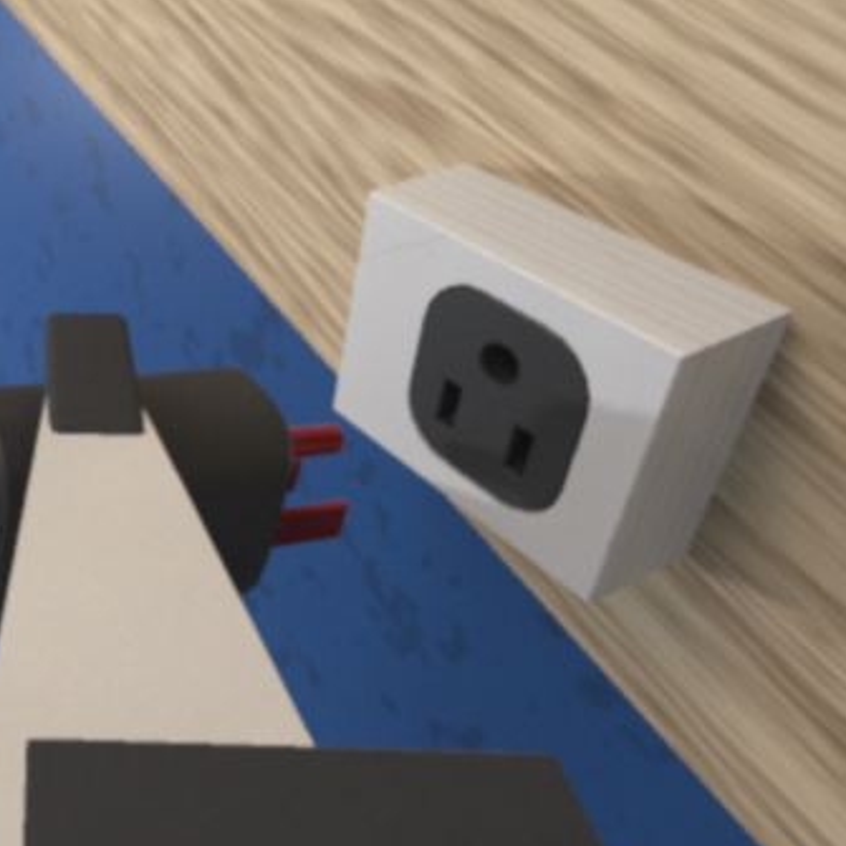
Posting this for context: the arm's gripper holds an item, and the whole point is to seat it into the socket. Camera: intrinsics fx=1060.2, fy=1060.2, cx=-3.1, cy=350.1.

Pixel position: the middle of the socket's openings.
(489, 399)
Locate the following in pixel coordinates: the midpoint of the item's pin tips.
(327, 469)
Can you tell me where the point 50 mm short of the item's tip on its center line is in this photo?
(42, 505)
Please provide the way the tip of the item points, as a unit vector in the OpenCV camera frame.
[0.93, -0.07, 0.35]
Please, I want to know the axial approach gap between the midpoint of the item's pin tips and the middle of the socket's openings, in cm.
1.1 cm
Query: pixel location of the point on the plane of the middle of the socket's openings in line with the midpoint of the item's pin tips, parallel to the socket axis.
(378, 448)
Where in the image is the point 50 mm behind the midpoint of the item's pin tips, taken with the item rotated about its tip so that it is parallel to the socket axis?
(56, 579)
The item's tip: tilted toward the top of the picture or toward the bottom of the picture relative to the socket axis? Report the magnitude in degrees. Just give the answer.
down, 12.0°
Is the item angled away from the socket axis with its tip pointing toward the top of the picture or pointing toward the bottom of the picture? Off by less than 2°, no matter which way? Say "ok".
down
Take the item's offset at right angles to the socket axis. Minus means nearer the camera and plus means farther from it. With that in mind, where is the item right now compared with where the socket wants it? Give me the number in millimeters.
+27 mm
